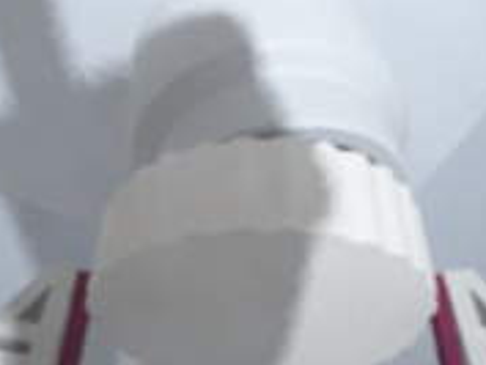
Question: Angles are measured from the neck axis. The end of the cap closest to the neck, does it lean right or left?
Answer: It leans right.

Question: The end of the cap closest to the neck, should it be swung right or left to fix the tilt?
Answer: It should be swung left.

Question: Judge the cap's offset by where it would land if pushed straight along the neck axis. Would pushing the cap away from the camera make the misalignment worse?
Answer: No

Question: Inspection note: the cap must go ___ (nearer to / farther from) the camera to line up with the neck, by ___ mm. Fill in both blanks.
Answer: Farther from, 4 mm

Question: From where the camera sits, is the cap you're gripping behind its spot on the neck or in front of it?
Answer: In front

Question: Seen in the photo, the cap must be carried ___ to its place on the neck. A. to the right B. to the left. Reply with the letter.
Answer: A
